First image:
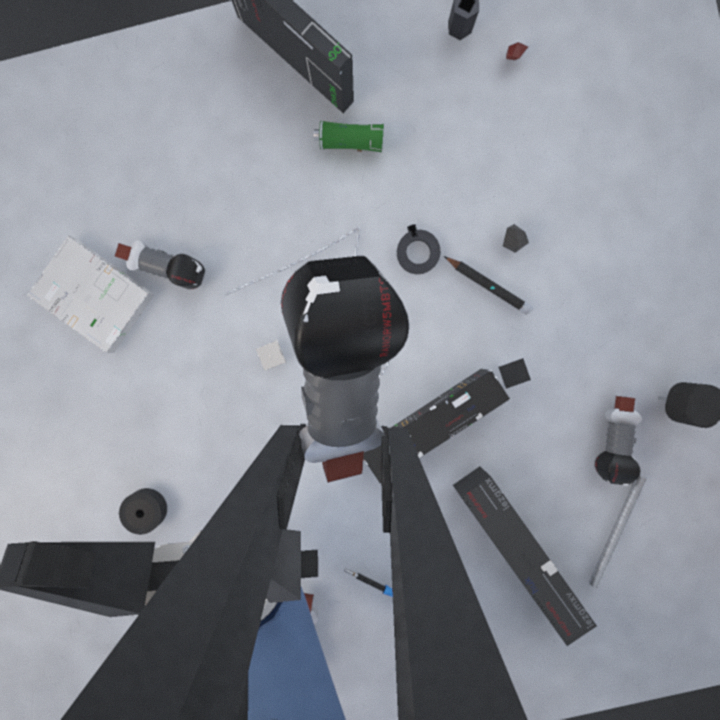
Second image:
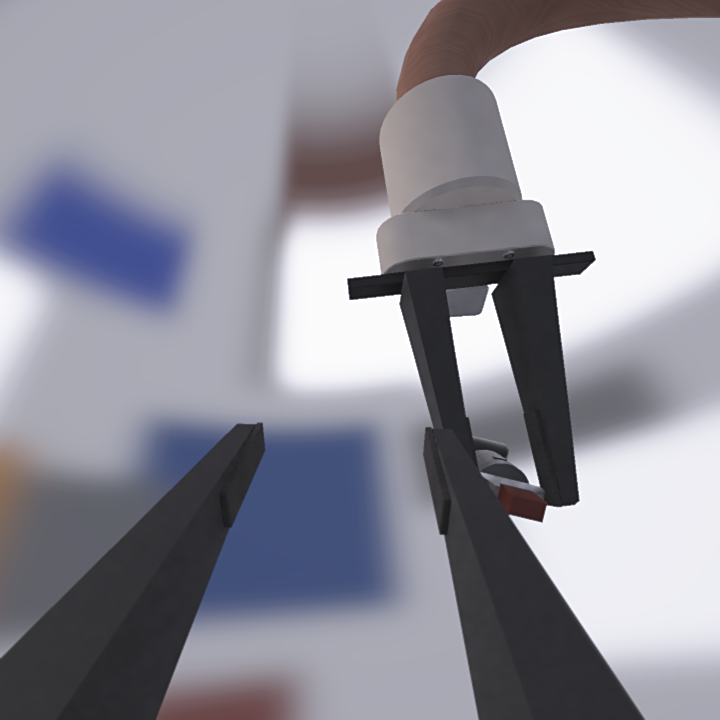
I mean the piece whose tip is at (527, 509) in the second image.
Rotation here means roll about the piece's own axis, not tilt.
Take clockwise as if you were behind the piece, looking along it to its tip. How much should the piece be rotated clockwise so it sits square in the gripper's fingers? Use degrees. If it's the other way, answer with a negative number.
20
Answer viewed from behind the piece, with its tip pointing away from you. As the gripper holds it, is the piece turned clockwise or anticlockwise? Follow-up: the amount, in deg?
20° anticlockwise
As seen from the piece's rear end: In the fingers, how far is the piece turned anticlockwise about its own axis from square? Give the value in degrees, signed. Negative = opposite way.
20
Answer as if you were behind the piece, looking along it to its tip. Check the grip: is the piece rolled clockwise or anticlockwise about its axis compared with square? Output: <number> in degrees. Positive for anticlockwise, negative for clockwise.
20
